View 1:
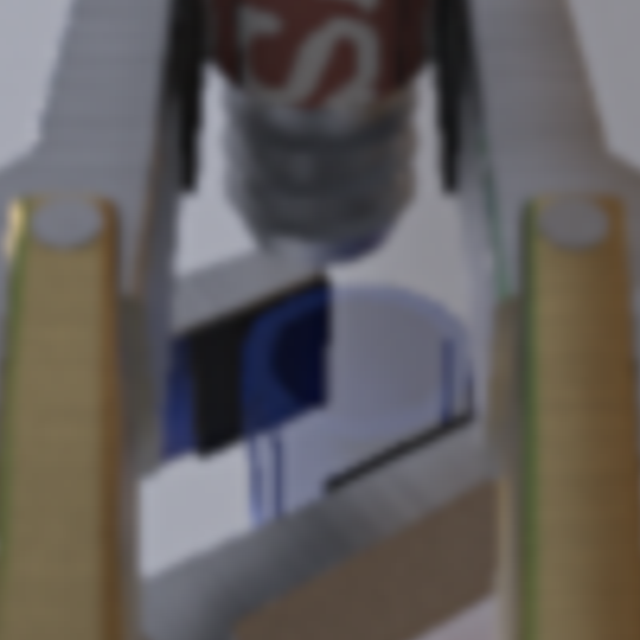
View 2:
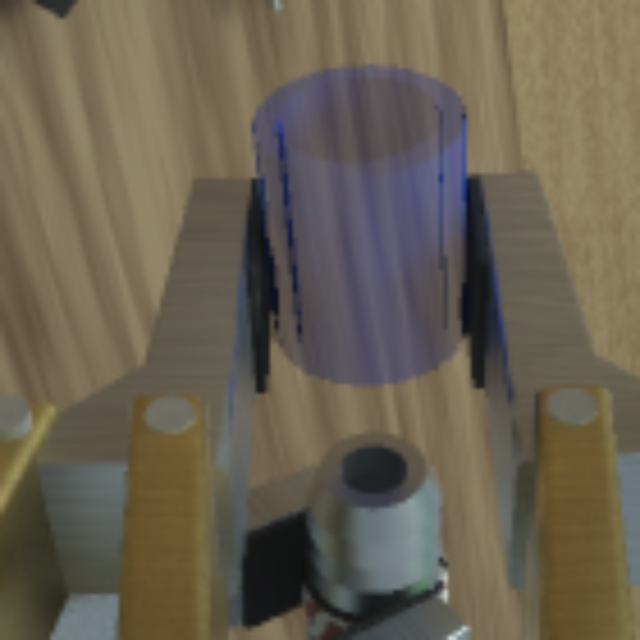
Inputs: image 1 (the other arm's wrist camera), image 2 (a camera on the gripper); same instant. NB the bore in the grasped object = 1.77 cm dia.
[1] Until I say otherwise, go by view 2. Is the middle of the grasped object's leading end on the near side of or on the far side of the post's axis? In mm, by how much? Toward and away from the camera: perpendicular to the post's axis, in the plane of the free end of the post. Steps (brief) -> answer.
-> View 2: leading end at (371, 323), post at (373, 469)
View 1: leading end at (360, 356), post at (319, 218)
Let g be the gap along the axis, d the offset away from view 2's camera, and s the offset to the right in view 2
s ≈ 0.1 mm
In view 2 it looks 17.4 mm out along the axis: 0.7 g + 0.71 d = 17.4
In view 1 it looks 13.6 mm out along the axis: 0.77 g - 0.35 d - 0.53 s = 13.6
Solving: g = 19.9 mm, d = 4.9 mm
Answer: Far side, 4.9 mm

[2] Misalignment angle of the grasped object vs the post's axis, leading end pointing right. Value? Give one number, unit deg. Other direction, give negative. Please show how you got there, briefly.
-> Leading end at (371, 323)
20 mm back along its center line: (362, 184)
If it were straight, that would be at (369, 184)
The difference has a component of 6.4 px left
At about 9.03 px/mm, that's 6.4 / 9.03 = 0.7 mm
Its rear end leans asin(0.7 / 20) = 2° that way, so its leading end points right
Answer: 2
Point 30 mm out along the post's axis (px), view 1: (319, 447)
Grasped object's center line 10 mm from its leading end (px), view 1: (361, 429)
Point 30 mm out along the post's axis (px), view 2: (369, 281)
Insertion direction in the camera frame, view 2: [0.02, 0.86, 0.50]
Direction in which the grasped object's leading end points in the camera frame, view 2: [0.05, 0.86, 0.50]
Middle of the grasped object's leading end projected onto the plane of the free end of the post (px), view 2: (373, 442)
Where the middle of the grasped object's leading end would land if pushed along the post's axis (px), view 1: (363, 199)
